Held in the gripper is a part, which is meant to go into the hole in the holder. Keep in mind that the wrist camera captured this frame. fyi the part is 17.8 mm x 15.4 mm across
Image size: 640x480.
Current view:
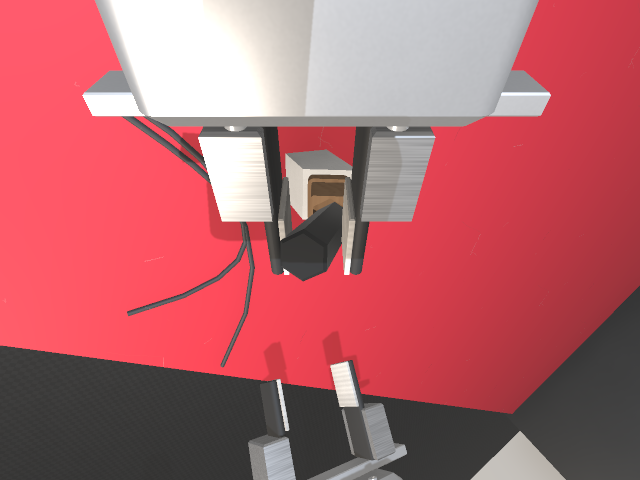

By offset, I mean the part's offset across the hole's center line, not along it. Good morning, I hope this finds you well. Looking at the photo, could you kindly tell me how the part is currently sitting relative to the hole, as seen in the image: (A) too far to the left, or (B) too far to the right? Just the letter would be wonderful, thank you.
B
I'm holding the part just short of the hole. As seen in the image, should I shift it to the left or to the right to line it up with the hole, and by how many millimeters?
To the left, 2.3 mm
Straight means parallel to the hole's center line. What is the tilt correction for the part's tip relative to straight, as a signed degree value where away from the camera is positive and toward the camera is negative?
-17°
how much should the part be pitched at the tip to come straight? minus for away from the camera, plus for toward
+17°
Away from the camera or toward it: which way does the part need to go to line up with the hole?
away
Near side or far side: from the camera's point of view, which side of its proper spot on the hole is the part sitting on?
Near side
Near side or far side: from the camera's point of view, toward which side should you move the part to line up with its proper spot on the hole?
Far side
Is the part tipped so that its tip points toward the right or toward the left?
Its tip points toward the right.
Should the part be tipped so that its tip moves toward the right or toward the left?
Its tip should move toward the left.
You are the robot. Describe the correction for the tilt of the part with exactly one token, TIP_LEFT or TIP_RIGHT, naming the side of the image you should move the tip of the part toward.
TIP_LEFT
